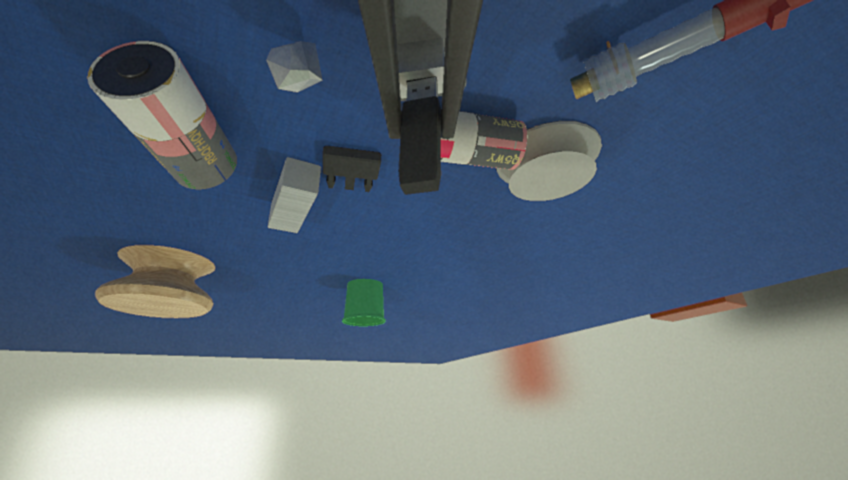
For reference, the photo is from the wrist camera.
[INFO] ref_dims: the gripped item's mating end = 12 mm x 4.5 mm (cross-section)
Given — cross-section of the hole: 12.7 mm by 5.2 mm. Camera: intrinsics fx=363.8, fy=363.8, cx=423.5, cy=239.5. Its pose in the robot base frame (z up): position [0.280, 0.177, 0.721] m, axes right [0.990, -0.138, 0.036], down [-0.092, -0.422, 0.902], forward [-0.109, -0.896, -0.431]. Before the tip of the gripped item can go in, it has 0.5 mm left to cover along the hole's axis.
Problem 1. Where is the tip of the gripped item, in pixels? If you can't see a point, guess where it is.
[422, 83]

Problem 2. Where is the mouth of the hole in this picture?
[422, 83]

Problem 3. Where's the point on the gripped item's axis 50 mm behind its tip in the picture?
[419, 185]

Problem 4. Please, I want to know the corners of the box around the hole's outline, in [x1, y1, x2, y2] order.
[405, 75, 438, 90]

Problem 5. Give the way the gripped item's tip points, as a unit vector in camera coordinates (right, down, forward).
[0.02, -0.90, 0.44]

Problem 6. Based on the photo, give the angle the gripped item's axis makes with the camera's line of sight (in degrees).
40.4°

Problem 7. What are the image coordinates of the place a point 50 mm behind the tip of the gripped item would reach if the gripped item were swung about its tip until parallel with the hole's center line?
[427, 186]

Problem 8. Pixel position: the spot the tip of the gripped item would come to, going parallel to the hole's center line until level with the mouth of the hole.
[422, 82]

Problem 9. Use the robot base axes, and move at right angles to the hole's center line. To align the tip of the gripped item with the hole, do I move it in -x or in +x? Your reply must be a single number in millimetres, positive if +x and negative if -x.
-0.2

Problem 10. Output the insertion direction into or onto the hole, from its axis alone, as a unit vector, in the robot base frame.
[0.00, 0.00, -1.00]

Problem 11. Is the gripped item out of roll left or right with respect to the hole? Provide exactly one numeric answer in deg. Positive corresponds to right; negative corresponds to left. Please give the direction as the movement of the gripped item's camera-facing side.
-5.9

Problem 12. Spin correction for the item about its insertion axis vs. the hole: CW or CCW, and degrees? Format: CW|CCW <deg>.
CW 5.9

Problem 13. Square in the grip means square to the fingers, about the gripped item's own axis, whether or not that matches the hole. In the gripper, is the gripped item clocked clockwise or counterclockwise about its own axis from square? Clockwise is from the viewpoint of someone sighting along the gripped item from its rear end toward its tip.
counterclockwise

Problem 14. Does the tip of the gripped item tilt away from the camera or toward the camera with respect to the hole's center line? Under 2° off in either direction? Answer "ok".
ok

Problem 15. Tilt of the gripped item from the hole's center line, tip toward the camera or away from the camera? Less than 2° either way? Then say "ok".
ok

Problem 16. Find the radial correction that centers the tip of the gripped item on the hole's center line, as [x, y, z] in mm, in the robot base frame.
[-0.2, -0.2, 0.0]

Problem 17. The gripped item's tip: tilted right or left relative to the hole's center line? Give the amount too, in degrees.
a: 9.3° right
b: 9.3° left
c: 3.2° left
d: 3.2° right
d

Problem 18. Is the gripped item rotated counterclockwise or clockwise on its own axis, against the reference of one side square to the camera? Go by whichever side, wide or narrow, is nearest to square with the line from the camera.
counterclockwise
